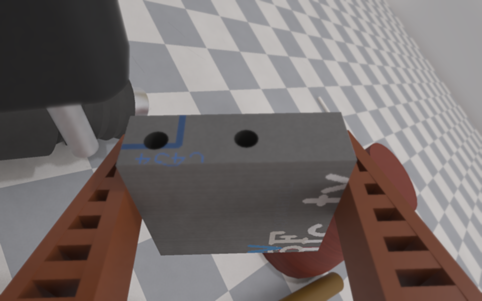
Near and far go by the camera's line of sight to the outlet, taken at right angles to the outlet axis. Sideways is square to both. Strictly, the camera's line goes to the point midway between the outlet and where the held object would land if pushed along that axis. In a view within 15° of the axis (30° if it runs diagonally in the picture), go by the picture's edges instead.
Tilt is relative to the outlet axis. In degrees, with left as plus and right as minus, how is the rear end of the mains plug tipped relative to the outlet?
-2.2°

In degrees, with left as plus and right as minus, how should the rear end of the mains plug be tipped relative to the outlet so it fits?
+2.2°

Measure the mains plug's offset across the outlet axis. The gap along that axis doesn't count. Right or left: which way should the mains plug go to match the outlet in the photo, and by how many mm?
Right, 29.8 mm

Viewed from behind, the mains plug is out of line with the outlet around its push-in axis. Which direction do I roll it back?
Clockwise

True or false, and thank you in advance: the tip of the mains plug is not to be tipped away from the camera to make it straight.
True

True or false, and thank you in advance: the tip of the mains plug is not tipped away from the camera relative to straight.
False
